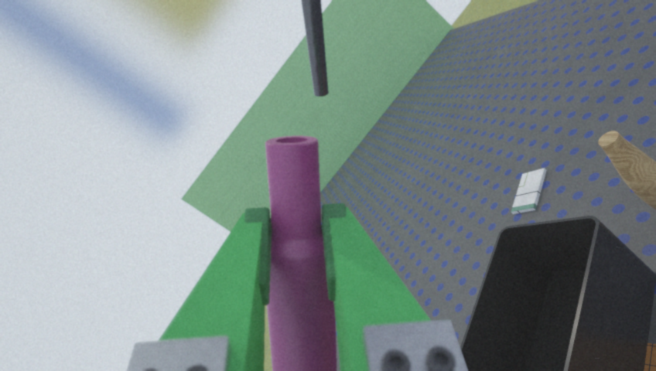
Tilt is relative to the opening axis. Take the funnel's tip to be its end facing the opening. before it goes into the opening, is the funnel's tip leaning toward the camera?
no
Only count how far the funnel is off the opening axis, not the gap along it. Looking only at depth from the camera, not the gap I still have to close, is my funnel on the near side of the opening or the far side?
It's on the far side.
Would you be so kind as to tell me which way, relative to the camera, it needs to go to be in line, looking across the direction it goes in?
Toward the camera
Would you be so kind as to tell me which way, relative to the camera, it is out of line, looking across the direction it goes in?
Away from the camera
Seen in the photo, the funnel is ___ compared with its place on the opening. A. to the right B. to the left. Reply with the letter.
A
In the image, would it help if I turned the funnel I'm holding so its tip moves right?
No
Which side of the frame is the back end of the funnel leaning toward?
Left
